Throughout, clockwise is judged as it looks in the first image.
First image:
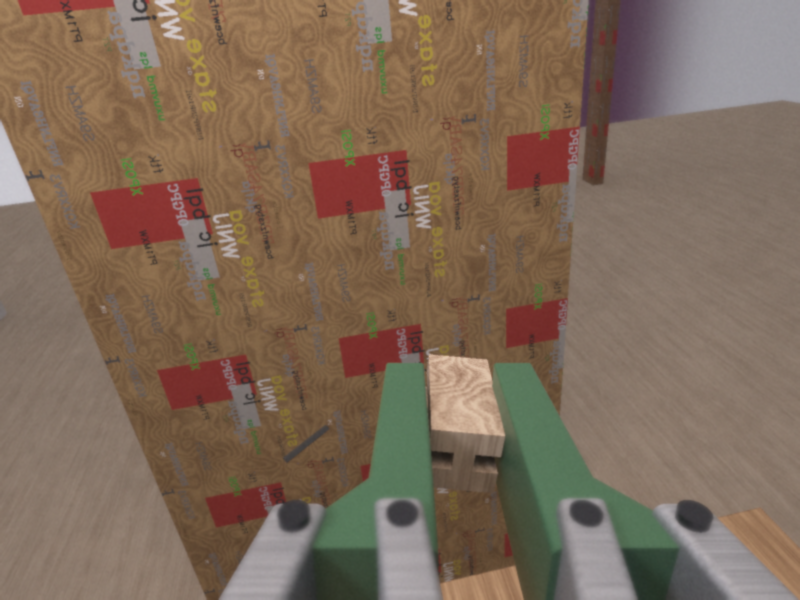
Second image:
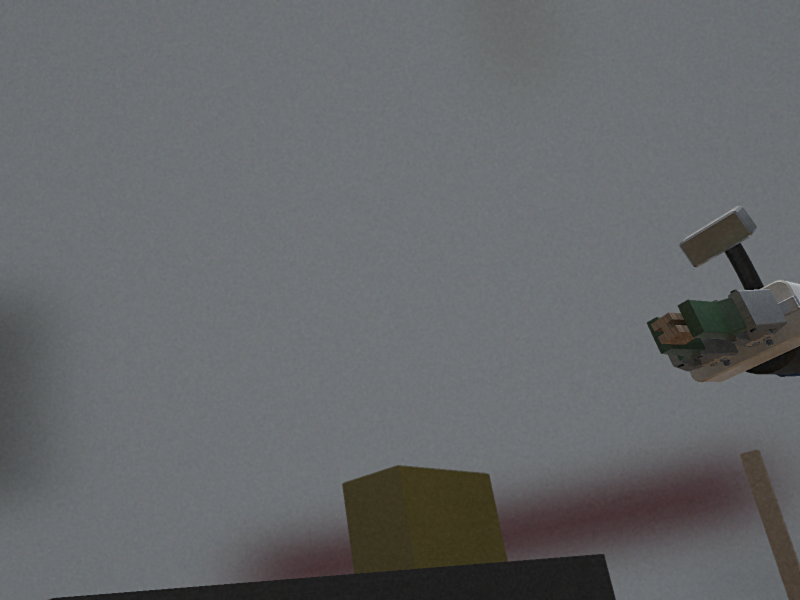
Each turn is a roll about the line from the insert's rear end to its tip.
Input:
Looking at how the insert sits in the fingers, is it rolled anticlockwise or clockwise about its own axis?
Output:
Clockwise

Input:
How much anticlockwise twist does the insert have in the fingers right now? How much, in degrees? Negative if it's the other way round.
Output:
-4.9
